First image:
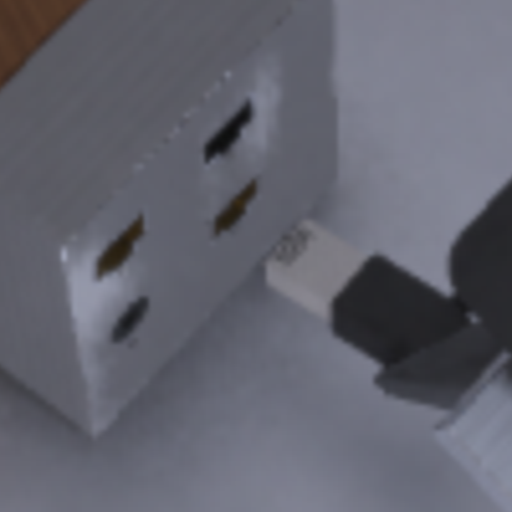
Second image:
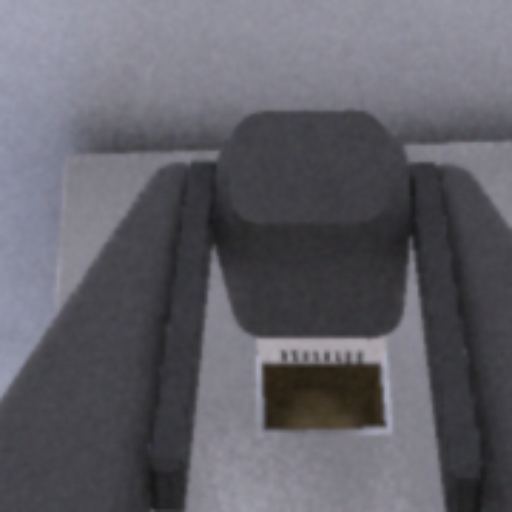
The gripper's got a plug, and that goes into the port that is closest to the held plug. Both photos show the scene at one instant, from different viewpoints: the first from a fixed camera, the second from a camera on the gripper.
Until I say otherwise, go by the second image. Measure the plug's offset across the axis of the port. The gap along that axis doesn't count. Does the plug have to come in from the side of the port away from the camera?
Yes
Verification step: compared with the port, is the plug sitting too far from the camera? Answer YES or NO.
YES
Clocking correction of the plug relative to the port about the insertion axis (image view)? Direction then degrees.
CCW 2.5 deg
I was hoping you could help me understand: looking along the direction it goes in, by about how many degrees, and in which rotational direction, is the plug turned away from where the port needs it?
2.5° clockwise
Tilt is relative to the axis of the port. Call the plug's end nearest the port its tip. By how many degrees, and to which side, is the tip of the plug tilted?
2.1° to the right
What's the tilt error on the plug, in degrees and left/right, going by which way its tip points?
2.1° right
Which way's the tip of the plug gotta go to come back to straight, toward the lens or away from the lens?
Toward
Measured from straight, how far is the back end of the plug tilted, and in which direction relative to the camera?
4.8°, toward the camera
